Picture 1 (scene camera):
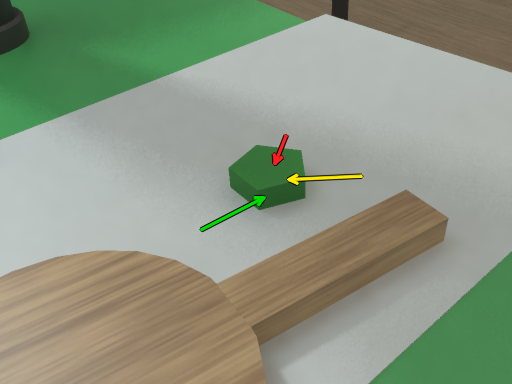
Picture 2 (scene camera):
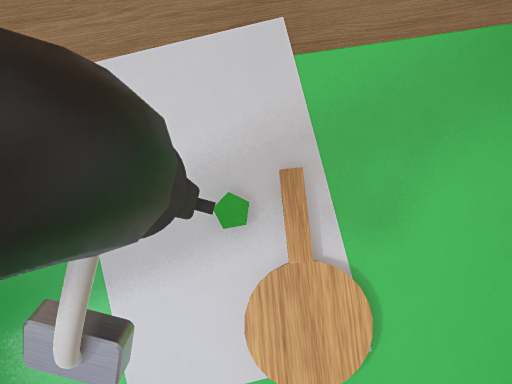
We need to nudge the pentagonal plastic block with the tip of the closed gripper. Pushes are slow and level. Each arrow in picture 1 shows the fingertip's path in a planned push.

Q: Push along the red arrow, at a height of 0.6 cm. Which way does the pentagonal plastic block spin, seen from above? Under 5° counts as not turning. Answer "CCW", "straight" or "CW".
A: straight
